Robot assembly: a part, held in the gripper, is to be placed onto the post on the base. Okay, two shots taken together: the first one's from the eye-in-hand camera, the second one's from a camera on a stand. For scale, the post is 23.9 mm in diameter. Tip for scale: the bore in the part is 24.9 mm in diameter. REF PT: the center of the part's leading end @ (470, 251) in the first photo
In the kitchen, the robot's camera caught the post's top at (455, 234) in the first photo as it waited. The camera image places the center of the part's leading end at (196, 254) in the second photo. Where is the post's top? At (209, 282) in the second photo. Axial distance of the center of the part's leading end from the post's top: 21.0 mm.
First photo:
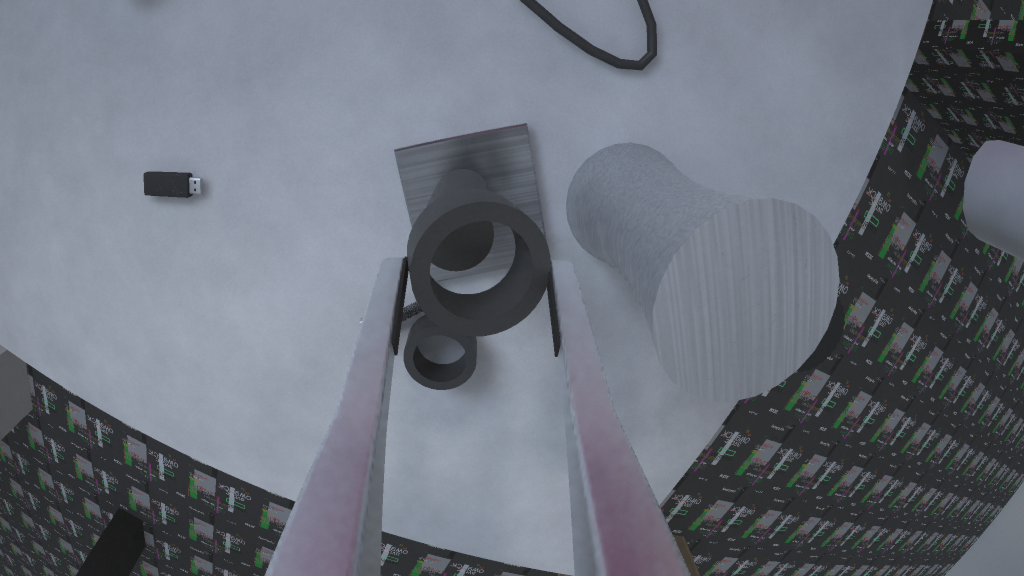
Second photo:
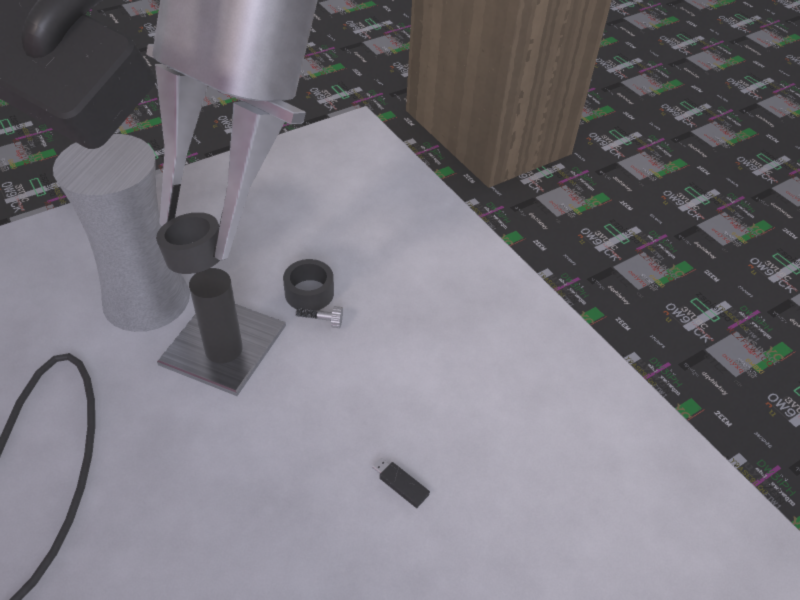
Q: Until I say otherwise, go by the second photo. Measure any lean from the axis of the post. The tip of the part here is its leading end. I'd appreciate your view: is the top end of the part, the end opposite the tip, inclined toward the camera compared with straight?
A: No
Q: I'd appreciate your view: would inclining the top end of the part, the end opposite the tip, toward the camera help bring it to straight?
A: Yes
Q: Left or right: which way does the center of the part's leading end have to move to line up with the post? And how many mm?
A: right, 4.2 mm
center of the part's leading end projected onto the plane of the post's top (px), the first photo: (471, 230)
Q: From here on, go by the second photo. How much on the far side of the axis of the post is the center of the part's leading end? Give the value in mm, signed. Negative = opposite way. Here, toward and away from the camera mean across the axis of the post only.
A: +3.1
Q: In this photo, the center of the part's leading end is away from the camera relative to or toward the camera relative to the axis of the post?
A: away
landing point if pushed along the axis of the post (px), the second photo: (201, 280)
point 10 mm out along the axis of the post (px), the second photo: (207, 270)
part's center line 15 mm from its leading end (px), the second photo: (188, 233)
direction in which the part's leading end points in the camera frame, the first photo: [-0.25, -0.37, 0.90]
